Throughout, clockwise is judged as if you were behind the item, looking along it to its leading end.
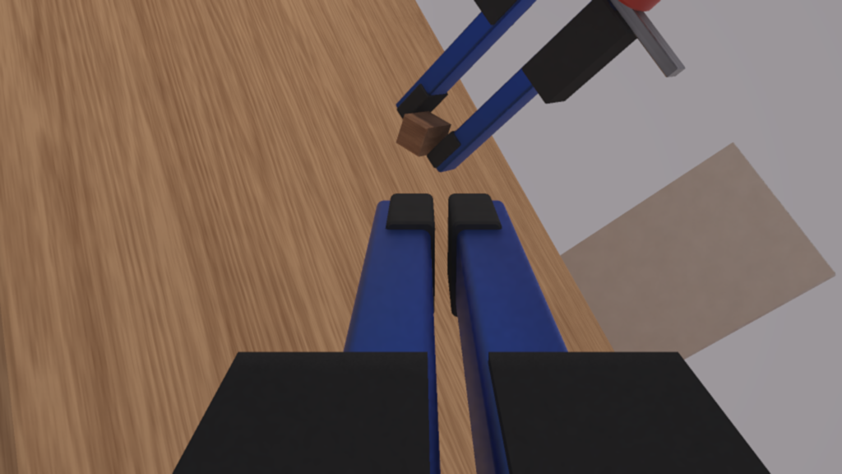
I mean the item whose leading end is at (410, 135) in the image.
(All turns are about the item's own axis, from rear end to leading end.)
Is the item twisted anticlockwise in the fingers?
no
